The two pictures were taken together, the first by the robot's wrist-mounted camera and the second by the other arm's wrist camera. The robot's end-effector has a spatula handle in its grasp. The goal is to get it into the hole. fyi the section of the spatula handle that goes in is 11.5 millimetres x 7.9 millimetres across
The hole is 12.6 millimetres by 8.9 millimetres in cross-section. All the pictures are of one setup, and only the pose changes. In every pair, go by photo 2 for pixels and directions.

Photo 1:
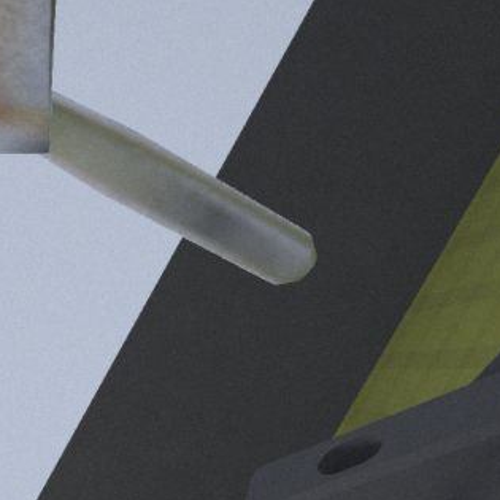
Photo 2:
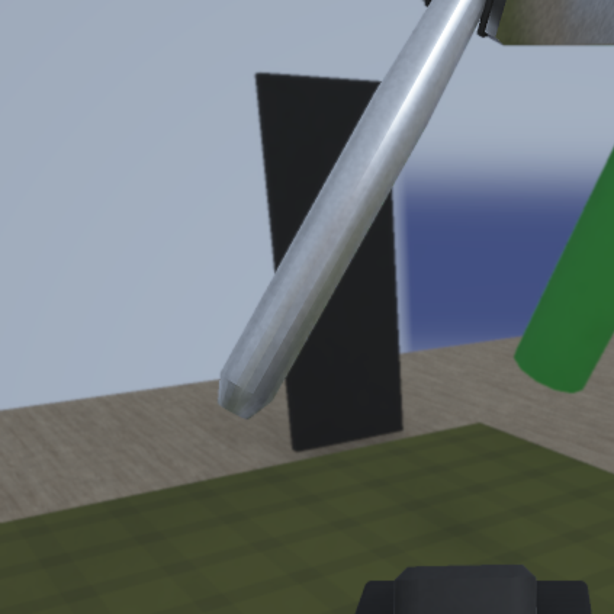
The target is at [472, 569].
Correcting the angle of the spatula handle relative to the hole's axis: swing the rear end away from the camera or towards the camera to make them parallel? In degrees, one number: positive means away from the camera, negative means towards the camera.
17
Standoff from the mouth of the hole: 24 mm

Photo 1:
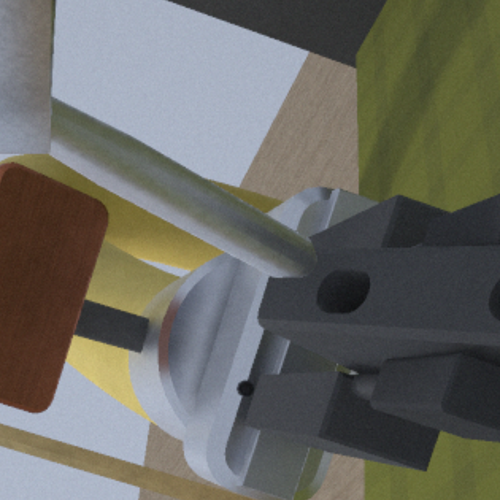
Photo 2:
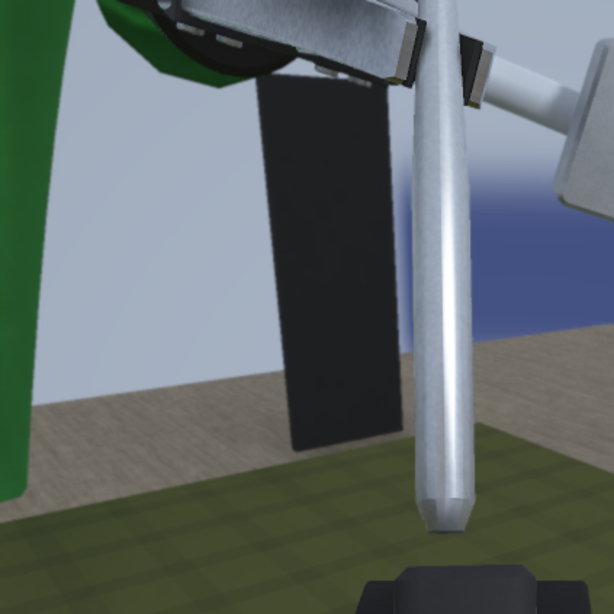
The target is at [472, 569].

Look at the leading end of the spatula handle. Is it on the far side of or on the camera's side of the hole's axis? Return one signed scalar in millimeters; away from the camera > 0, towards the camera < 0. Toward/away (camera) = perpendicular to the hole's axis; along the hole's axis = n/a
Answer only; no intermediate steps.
-7

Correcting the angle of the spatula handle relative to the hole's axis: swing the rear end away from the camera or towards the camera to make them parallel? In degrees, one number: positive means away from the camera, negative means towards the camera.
0
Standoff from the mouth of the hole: 5 mm

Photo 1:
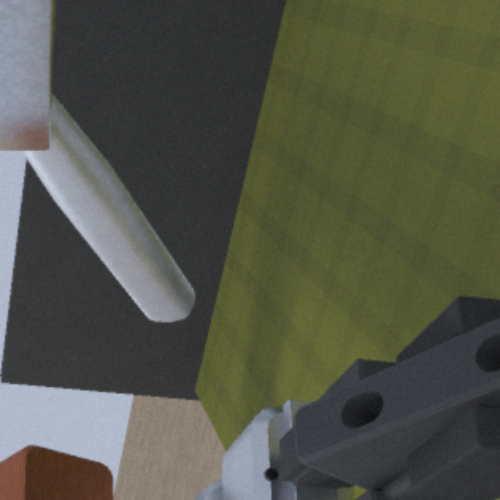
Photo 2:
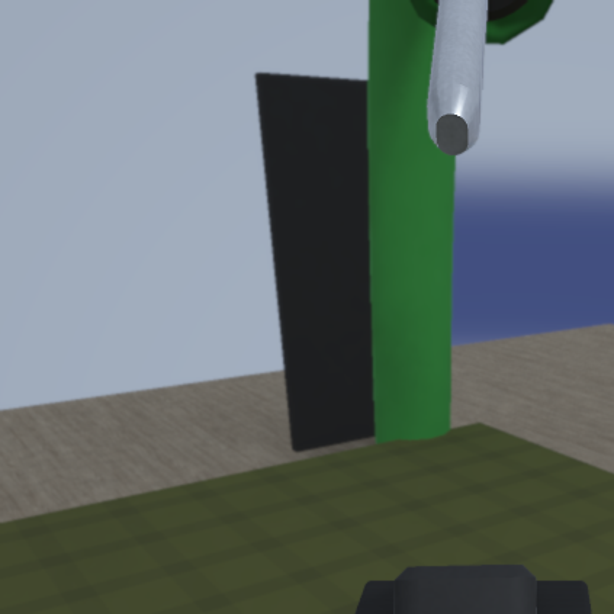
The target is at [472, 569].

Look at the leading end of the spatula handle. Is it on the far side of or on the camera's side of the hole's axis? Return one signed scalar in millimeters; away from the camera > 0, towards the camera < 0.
1

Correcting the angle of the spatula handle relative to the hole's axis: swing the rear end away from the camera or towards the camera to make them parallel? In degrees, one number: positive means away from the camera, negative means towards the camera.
-26
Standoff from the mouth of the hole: 65 mm

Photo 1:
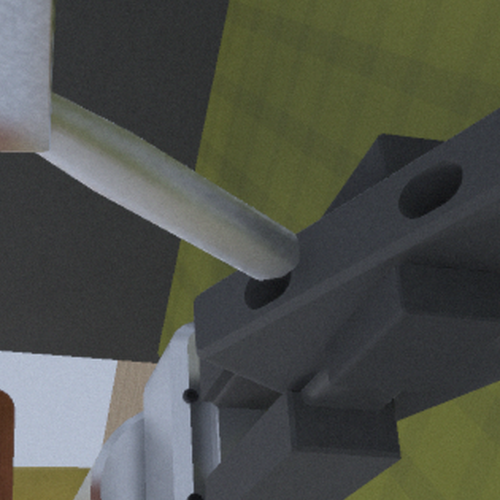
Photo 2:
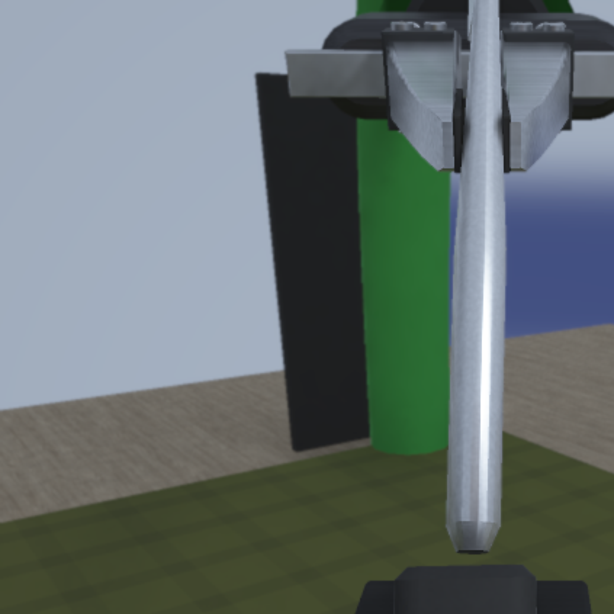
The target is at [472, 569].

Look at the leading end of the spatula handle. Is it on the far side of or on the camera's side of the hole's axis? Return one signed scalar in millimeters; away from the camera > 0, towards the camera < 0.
7

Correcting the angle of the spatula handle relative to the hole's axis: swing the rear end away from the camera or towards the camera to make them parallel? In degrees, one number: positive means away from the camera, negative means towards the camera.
-3
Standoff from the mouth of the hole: 3 mm
